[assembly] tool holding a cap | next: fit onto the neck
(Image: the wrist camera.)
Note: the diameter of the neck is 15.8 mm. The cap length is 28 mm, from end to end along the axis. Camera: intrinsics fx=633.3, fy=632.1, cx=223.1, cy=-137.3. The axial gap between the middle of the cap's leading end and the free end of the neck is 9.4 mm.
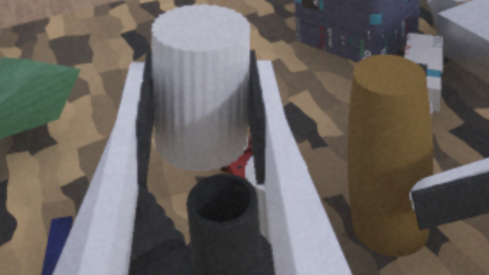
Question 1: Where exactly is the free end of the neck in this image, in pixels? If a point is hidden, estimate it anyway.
(221, 198)
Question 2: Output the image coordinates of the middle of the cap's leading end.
(201, 138)
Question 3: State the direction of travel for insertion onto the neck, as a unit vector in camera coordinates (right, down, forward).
[0.07, 0.96, 0.26]
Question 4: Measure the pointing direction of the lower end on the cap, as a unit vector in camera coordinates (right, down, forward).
[0.00, 0.97, 0.23]
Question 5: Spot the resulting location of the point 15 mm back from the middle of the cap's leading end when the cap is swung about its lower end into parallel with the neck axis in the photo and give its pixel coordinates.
(195, 81)
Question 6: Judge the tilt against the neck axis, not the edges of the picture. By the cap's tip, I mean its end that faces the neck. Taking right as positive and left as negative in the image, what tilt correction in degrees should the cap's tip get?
4.5°
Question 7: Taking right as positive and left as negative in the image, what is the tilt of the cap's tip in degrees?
-4.5°
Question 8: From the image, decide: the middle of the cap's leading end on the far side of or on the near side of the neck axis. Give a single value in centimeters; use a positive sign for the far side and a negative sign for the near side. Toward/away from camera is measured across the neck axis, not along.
+0.8
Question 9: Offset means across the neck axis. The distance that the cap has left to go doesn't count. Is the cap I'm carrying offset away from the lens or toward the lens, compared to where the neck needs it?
It's offset away from the lens.
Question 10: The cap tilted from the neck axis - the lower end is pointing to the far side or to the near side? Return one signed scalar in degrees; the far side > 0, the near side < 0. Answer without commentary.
-1.4
